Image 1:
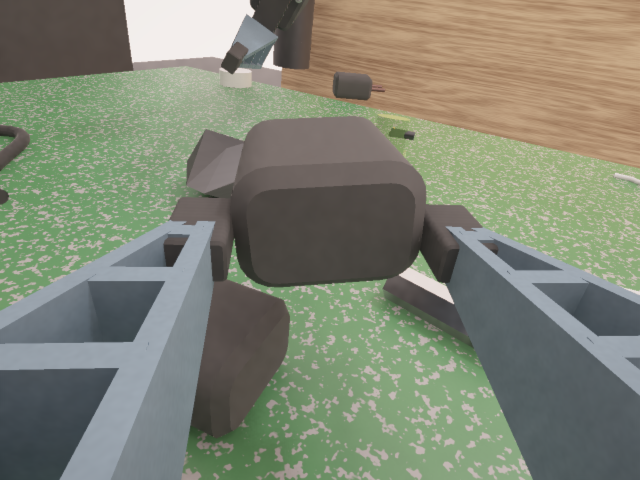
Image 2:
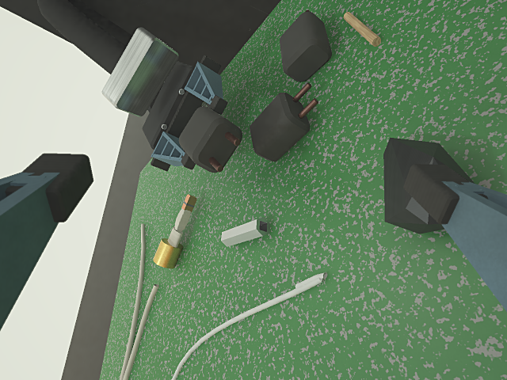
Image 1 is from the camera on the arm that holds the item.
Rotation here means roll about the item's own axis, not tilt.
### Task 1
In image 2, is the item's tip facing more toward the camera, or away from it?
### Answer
toward
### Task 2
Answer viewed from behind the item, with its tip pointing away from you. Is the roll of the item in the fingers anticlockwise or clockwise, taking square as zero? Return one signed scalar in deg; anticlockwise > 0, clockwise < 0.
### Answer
5.3
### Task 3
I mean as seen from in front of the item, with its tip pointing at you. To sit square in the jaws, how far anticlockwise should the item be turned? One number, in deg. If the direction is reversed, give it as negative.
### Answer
5.3
